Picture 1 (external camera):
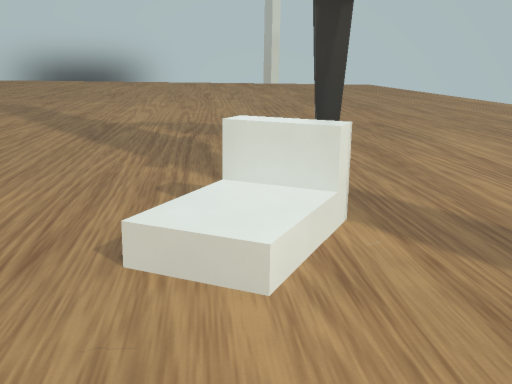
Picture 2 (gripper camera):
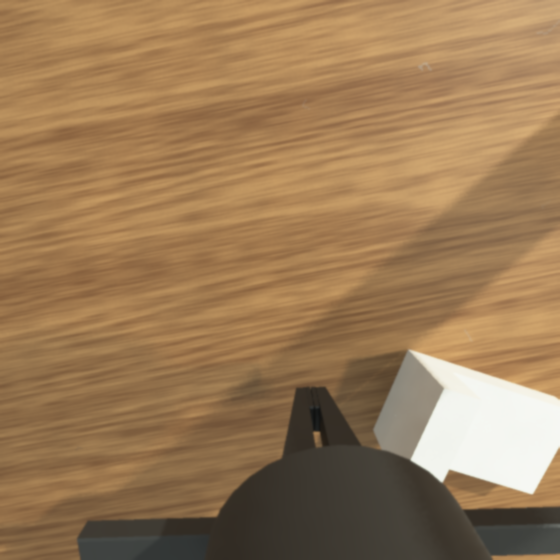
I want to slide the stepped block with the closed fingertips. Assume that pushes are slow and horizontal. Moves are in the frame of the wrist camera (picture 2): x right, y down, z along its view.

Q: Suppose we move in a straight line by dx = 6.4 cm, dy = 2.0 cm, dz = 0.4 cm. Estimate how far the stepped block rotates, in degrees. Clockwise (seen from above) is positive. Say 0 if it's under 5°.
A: 0

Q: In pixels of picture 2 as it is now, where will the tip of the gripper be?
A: [451, 437]

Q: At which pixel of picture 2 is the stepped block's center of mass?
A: [460, 422]
